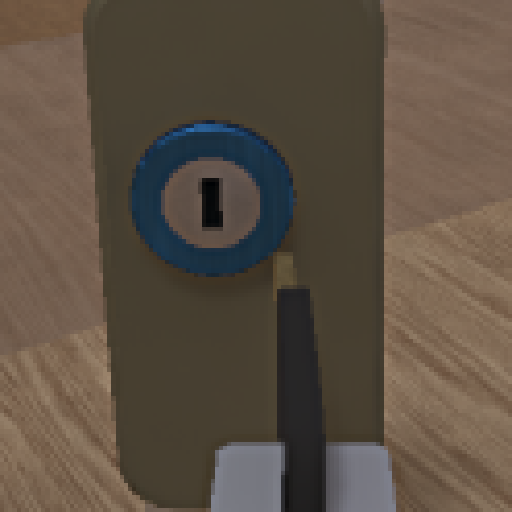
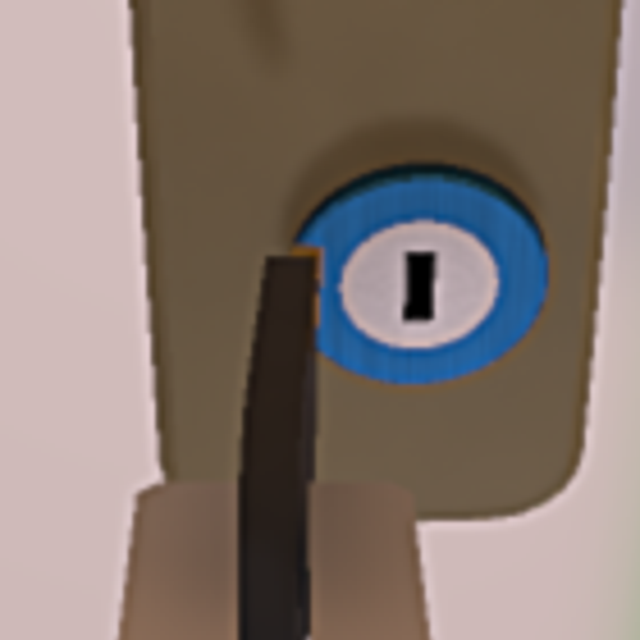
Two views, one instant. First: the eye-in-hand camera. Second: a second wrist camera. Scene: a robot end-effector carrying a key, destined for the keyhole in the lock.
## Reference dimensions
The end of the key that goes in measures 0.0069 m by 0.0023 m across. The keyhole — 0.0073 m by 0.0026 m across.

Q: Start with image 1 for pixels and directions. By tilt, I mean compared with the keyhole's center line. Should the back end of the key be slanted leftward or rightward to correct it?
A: It should be slanted leftward.

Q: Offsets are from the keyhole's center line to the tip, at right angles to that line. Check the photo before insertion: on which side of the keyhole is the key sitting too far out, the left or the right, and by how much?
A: The right, 10.0 mm

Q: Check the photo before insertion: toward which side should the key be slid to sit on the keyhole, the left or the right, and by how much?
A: The left, 10.0 mm

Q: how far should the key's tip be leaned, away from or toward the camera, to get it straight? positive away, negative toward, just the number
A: +6°

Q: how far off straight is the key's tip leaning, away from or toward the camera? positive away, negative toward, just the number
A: -6°

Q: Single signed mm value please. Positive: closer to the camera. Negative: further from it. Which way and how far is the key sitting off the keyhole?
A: -5.1
